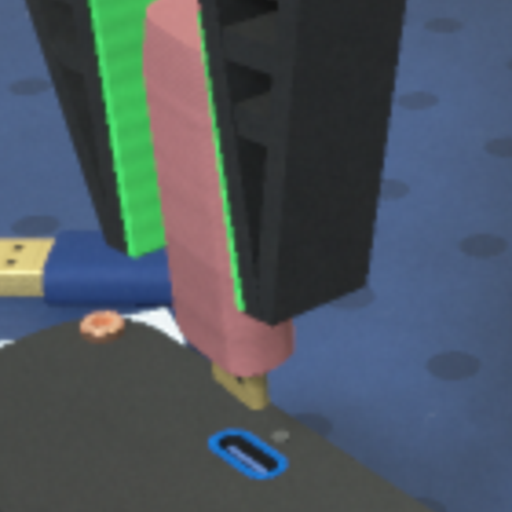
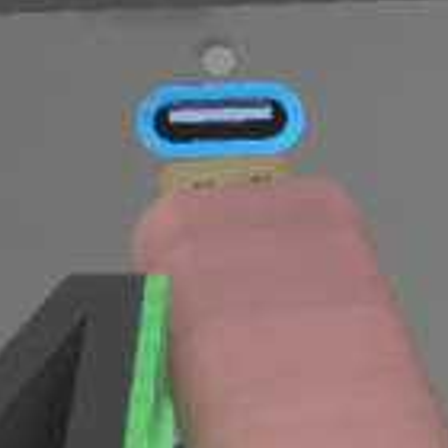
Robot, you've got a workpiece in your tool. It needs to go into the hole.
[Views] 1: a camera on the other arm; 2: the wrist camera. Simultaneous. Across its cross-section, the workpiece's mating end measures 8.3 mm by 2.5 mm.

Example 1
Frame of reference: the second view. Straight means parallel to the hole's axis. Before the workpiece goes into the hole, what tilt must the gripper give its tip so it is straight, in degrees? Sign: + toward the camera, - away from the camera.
-8°
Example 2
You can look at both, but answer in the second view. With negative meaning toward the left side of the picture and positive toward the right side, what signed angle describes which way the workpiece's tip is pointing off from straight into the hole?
-7°
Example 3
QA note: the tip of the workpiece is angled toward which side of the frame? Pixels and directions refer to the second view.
Left
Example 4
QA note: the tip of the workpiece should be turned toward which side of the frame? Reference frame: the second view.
Right
